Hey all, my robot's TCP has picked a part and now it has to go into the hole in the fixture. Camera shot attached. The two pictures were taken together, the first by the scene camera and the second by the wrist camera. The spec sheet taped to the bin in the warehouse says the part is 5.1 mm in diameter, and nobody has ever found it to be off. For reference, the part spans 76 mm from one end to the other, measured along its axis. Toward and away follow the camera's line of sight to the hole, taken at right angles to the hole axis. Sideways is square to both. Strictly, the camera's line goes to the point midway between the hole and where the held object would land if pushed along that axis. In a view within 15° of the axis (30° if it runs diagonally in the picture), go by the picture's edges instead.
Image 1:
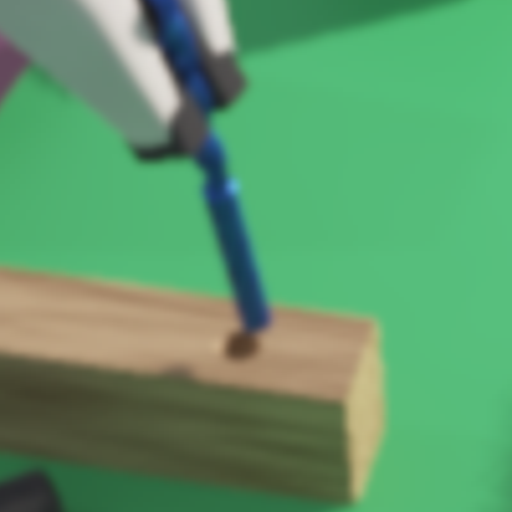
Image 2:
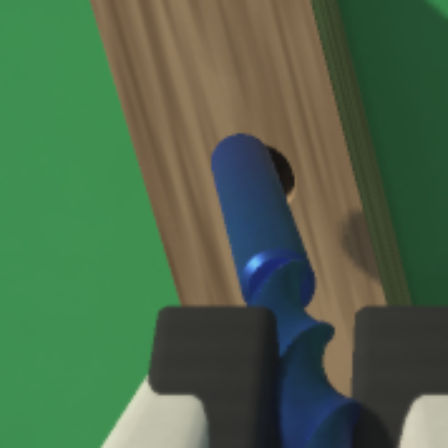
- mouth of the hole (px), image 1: (239, 345)
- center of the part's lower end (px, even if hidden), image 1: (257, 322)
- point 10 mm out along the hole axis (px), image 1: (234, 299)
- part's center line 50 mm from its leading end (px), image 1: (197, 115)
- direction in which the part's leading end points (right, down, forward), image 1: [0.11, 0.59, 0.80]
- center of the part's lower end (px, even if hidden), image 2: (240, 161)
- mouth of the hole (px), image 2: (257, 181)
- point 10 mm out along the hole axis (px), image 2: (245, 211)
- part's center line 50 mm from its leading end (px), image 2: (304, 370)
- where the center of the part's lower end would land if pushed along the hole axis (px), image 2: (247, 146)
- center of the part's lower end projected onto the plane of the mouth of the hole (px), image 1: (259, 348)
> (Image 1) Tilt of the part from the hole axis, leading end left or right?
right
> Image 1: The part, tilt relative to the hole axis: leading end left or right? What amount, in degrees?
right, 6.1°
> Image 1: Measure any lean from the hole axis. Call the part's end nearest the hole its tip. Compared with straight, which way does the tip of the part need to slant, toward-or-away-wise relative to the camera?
Toward the camera
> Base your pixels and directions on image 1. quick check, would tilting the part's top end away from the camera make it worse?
no
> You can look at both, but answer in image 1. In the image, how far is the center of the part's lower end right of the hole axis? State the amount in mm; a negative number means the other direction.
3
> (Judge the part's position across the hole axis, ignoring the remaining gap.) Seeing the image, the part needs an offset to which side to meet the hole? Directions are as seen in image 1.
The left
